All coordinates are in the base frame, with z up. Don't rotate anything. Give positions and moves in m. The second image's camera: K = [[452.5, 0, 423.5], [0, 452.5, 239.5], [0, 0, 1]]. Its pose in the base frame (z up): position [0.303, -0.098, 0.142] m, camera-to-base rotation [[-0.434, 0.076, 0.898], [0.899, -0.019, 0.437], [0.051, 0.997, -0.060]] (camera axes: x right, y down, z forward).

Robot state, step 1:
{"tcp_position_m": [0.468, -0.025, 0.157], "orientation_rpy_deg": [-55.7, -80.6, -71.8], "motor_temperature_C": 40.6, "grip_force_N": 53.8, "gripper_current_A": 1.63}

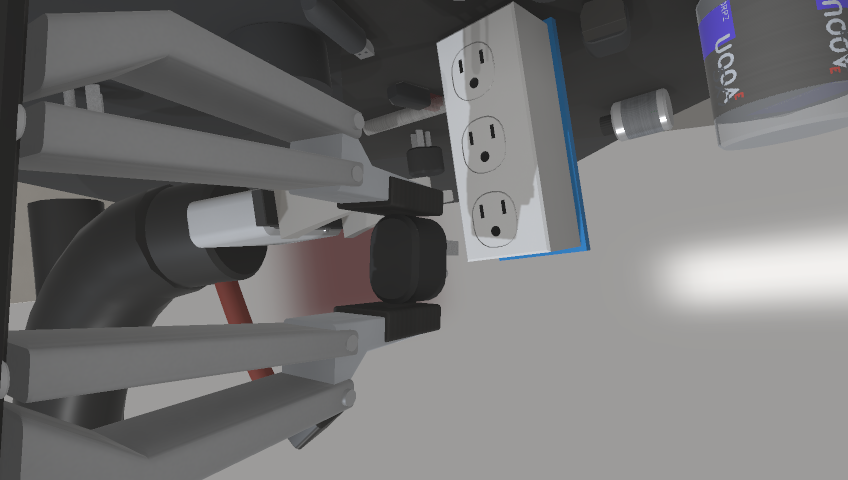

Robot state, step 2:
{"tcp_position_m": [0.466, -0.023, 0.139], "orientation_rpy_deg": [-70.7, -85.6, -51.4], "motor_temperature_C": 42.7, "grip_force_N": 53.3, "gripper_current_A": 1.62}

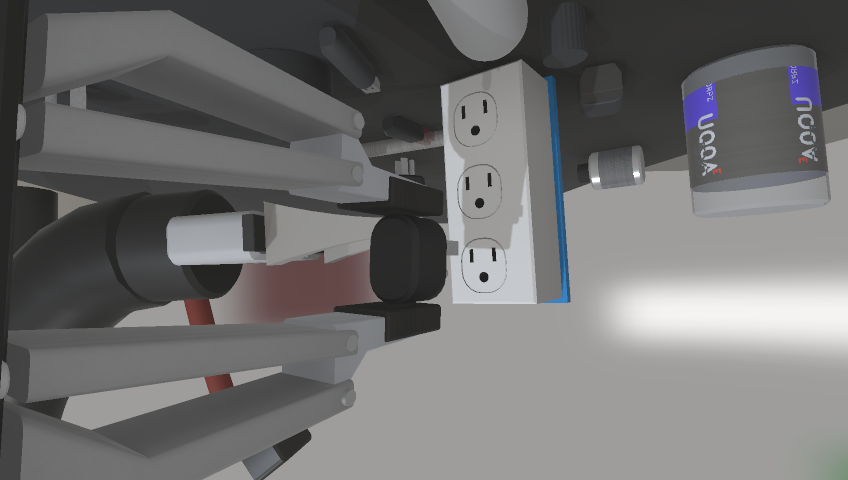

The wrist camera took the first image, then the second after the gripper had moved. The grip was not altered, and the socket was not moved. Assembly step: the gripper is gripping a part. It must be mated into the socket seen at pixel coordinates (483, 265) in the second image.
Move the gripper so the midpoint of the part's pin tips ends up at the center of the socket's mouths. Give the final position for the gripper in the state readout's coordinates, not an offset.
[0.481, 0.007, 0.142]
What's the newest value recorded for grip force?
53.3 N
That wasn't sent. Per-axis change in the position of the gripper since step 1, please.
[-0.002, 0.002, -0.018]
